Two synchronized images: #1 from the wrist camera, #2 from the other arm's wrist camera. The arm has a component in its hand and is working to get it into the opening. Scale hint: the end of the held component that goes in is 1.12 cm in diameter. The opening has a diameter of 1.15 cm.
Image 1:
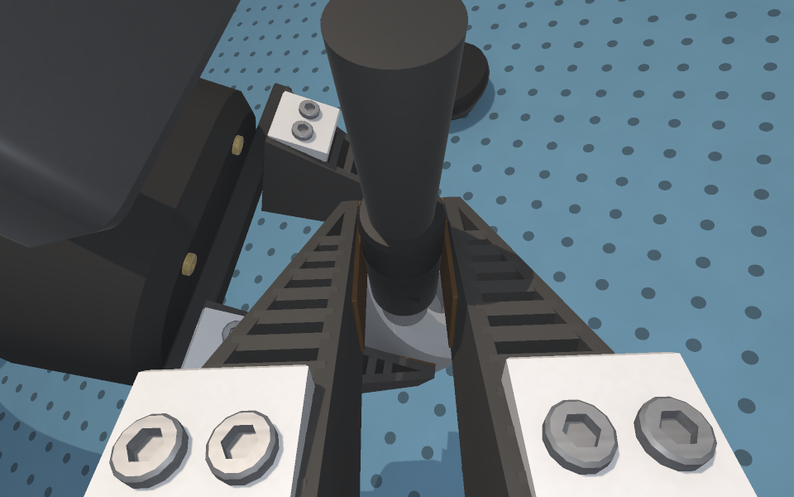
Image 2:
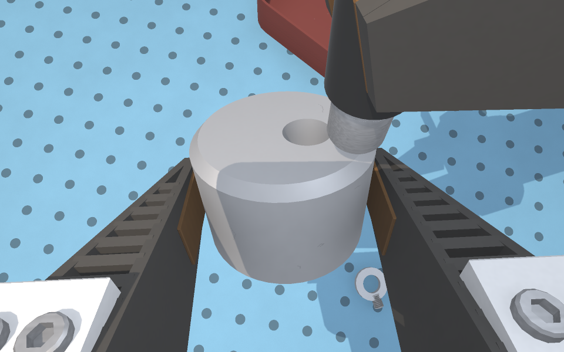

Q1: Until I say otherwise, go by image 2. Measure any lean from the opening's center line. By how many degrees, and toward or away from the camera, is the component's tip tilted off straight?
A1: 20 degrees, away from the camera.
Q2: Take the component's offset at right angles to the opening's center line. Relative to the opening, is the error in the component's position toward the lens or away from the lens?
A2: Toward the lens
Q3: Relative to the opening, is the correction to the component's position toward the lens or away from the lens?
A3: Away from the lens
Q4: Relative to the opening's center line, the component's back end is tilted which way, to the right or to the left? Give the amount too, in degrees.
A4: 4° right
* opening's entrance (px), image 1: (439, 292)
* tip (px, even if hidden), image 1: (404, 304)
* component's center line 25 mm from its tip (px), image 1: (403, 257)
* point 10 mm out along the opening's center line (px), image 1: (455, 279)
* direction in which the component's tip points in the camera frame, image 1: [0.03, 0.47, 0.88]
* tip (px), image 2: (355, 131)
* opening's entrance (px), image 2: (306, 131)
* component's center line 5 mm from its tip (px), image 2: (360, 114)
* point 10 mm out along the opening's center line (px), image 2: (307, 91)
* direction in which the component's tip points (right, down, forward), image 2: [0.02, 0.49, 0.87]
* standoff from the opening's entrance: 0.64 cm
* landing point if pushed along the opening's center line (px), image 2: (352, 157)
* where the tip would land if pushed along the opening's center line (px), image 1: (396, 312)
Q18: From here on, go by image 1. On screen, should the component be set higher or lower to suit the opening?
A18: higher
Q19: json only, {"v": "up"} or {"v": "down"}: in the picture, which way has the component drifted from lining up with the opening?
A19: {"v": "down"}
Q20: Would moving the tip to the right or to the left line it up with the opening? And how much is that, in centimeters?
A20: 1.19 cm right
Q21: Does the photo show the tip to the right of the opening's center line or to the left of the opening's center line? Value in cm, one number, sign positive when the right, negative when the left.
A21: -1.19
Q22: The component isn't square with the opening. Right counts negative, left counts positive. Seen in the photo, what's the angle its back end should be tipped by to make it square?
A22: -20°
